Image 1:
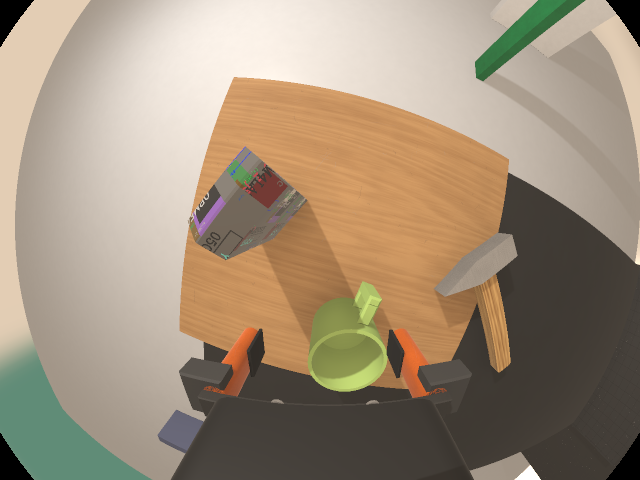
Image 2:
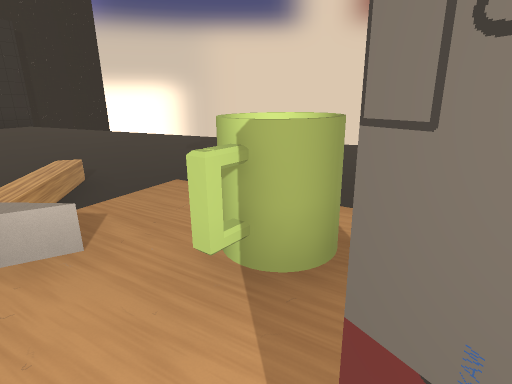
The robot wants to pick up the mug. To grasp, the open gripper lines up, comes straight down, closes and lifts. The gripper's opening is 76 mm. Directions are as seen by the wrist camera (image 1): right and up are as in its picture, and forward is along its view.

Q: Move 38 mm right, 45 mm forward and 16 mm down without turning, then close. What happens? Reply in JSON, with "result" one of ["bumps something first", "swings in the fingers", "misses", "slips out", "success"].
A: {"result": "misses"}
